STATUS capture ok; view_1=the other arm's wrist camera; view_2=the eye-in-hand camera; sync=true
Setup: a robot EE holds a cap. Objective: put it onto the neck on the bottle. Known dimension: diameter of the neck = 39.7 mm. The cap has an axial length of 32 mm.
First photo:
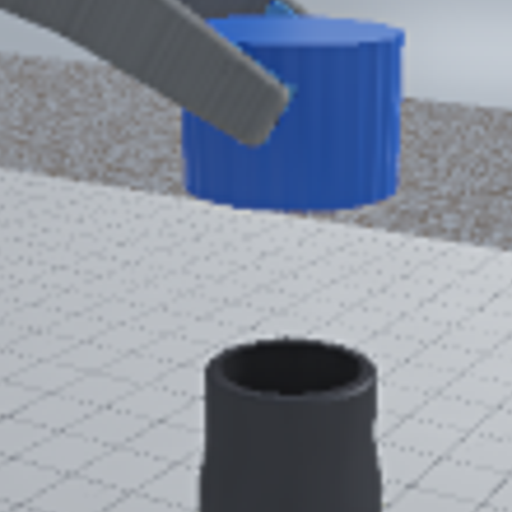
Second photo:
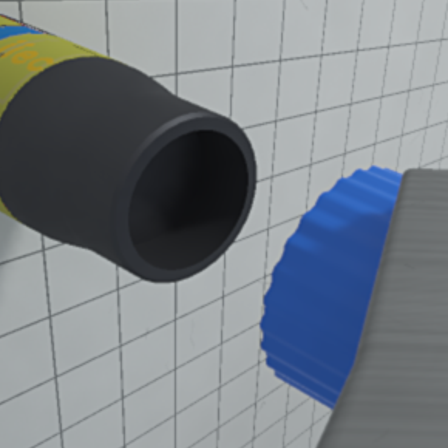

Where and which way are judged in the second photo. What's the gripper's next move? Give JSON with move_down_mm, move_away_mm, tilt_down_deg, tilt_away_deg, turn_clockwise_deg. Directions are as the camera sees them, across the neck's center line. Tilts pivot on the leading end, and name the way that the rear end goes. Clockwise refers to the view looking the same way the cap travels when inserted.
{"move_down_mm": -0.2, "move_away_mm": 0.0, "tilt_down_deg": 0, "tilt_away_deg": 0, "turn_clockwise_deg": 0}
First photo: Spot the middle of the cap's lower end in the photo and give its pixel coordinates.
x=290, y=185
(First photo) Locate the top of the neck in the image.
x=291, y=367
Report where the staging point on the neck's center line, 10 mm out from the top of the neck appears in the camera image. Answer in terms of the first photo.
x=291, y=325
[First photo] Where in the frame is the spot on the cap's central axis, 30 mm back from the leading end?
x=291, y=38
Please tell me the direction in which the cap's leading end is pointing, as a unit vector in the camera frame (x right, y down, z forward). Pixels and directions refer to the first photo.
[-0.02, 0.90, 0.44]
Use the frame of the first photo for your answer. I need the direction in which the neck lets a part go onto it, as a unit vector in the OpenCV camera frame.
[-0.02, 0.90, 0.44]
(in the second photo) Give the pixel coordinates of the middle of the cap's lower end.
x=344, y=276
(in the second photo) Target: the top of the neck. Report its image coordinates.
x=193, y=201
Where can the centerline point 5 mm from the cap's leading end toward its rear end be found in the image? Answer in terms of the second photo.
x=364, y=286
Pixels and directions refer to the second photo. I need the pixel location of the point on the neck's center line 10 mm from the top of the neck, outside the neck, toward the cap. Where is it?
x=226, y=217
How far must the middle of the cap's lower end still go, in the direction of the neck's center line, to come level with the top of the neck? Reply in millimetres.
41.8 mm
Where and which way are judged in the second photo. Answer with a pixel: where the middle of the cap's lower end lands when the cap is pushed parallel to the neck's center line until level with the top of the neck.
x=193, y=202
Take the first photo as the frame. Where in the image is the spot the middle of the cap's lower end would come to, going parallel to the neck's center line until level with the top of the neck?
x=290, y=367
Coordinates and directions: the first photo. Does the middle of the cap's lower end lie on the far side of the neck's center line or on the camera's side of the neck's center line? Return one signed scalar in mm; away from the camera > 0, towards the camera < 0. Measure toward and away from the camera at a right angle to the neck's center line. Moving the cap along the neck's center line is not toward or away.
-0.1
